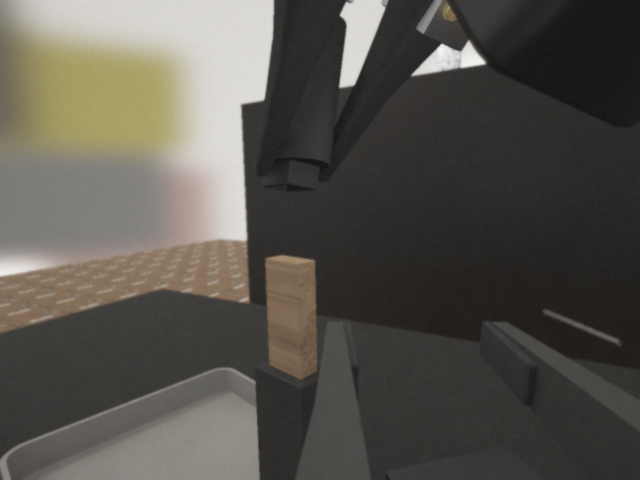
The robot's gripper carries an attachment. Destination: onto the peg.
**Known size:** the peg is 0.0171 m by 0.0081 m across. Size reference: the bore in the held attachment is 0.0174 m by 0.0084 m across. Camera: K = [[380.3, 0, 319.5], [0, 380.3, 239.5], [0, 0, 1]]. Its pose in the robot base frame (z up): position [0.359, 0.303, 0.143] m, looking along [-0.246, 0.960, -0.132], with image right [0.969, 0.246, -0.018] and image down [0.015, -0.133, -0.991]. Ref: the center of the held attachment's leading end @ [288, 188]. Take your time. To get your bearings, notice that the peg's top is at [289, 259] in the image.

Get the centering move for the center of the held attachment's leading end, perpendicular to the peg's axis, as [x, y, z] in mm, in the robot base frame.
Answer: [2.3, -7.1, 0.0]
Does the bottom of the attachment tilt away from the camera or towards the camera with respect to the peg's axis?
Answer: towards
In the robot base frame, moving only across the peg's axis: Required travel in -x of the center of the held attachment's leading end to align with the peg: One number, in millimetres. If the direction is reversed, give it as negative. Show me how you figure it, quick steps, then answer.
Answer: Move right ≈ -0.2 mm, along [0.95, 0.33, 0.00]
Move away from the camera ≈ -7.5 mm, along [-0.33, 0.95, 0.00]
x: -0.2 × 0.95 + -7.5 × -0.33 = 2.3 mm
Answer: -2.3
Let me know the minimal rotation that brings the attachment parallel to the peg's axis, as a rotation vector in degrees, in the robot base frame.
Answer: [9, -6, 0]
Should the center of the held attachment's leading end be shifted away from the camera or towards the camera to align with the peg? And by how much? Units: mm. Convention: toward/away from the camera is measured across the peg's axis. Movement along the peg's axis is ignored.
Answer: towards, 7.5 mm
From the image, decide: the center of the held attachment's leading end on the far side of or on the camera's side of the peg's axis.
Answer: far side
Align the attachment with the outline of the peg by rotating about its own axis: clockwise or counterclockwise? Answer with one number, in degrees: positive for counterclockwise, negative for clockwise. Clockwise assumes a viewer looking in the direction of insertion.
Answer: 14
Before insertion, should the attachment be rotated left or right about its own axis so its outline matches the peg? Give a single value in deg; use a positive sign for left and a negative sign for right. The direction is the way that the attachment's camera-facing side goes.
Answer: -14
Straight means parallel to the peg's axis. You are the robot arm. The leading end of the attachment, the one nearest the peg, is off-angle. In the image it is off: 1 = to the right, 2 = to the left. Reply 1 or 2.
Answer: 2
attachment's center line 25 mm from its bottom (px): [296, 120]
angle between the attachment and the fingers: 42 degrees
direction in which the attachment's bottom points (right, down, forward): [-0.12, 0.99, 0.01]
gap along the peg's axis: 25.2 mm
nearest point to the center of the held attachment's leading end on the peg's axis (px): [287, 188]
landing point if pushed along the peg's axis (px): [290, 255]
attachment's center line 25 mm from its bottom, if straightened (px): [286, 117]
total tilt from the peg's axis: 11 degrees
